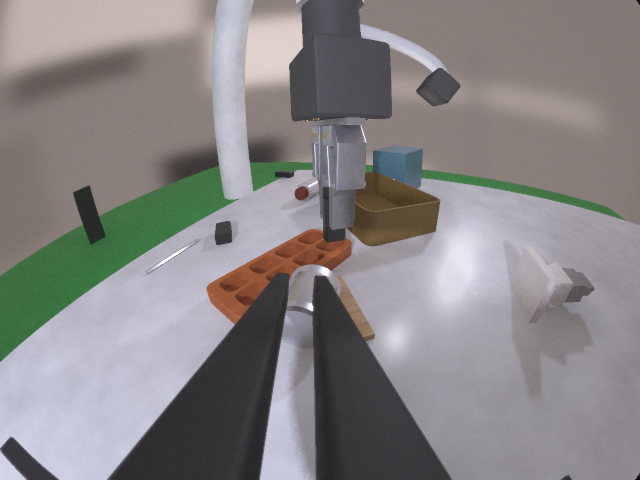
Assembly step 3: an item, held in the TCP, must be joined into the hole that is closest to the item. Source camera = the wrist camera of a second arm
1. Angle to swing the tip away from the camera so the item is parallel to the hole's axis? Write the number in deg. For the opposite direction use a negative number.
2

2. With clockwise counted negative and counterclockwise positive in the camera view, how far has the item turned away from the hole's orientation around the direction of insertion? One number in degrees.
-33°

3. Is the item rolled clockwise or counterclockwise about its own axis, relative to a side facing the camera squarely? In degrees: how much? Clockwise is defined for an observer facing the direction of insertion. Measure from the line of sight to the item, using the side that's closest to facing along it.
20 degrees counterclockwise

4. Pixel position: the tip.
(334, 238)

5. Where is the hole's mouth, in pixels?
(330, 243)

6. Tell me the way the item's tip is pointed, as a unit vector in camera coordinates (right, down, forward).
[0.04, 0.91, 0.42]

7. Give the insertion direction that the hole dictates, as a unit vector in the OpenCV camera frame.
[0.06, 0.89, 0.46]

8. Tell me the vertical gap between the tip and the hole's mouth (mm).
4.4

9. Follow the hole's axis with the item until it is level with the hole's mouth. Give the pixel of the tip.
(334, 242)

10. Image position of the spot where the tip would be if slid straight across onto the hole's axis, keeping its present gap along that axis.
(330, 239)
